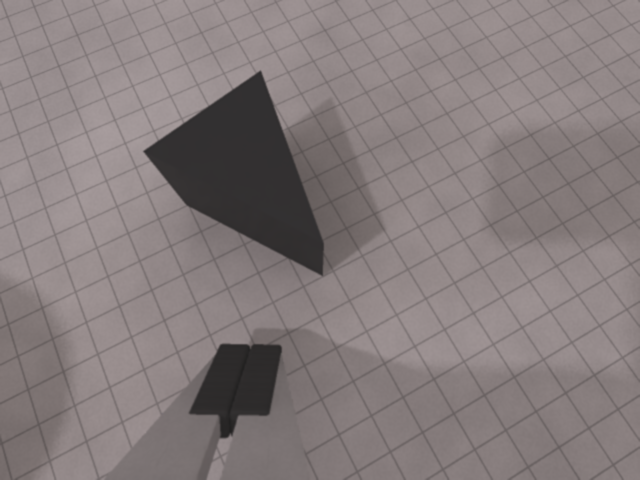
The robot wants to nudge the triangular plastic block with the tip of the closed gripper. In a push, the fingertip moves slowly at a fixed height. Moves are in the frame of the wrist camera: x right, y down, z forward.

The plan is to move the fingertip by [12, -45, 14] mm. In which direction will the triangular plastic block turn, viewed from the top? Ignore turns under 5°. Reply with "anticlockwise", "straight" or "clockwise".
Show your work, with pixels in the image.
The push goes from [251, 354] to [293, 208].
In the image, it goes mostly up.
The center of mass is at [252, 181]. Projected to the push's height, it's at [255, 190].
The push's line passes right of the center of mass.
Pushing up, right of the center of mass, turns it counterclockwise.
Answer: anticlockwise
